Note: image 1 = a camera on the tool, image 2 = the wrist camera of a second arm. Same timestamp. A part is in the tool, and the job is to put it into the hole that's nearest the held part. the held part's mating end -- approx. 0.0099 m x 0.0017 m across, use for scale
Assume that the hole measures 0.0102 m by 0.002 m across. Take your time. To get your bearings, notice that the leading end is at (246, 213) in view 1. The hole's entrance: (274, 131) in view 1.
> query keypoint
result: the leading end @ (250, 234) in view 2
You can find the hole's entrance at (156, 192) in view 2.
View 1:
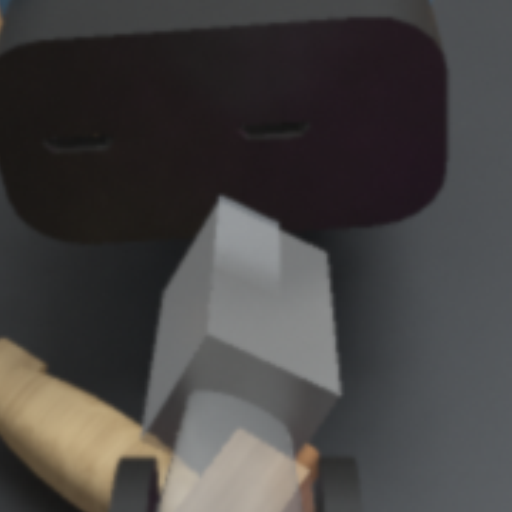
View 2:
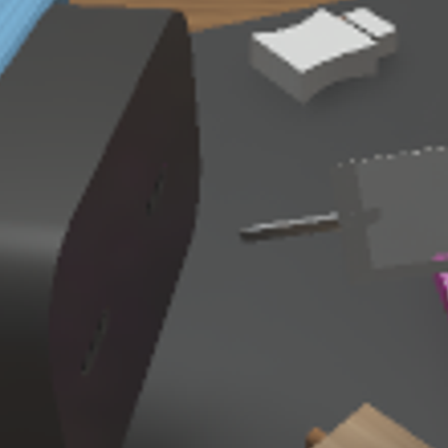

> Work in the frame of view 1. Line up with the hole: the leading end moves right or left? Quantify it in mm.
4.2 mm right
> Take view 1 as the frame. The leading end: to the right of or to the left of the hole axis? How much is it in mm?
4.2 mm left
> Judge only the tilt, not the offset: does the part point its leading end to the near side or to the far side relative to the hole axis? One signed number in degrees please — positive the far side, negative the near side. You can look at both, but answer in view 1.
+15
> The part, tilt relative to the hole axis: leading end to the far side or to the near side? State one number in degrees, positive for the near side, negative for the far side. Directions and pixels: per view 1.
-15
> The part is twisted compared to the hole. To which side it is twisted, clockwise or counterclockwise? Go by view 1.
Clockwise
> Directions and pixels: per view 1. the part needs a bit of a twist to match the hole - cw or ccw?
ccw
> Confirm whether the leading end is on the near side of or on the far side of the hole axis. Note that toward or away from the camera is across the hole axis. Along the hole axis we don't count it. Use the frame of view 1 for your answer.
Far side
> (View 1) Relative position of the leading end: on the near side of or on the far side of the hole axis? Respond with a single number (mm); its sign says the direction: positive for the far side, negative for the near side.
+3.1
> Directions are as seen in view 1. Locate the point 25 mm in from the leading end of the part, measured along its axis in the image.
(242, 321)
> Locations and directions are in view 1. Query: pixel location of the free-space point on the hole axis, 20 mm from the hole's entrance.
(276, 227)
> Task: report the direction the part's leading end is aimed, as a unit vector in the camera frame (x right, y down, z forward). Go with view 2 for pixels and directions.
[-0.94, 0.17, 0.30]
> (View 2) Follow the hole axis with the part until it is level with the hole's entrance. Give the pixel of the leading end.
(150, 226)
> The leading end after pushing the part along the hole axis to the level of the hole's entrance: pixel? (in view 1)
(247, 145)
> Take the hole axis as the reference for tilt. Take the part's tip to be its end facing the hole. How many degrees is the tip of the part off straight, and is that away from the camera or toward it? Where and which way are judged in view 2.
9°, away from the camera
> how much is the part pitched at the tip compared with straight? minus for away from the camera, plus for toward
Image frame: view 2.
-9°
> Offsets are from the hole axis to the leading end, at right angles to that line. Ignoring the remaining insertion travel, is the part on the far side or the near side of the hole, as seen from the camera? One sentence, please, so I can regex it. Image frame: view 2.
It is on the near side.
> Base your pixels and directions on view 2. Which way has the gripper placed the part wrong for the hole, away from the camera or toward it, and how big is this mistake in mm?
Toward the camera, 1.7 mm.
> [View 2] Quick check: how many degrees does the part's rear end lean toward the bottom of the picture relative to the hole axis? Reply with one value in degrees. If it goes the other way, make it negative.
-12
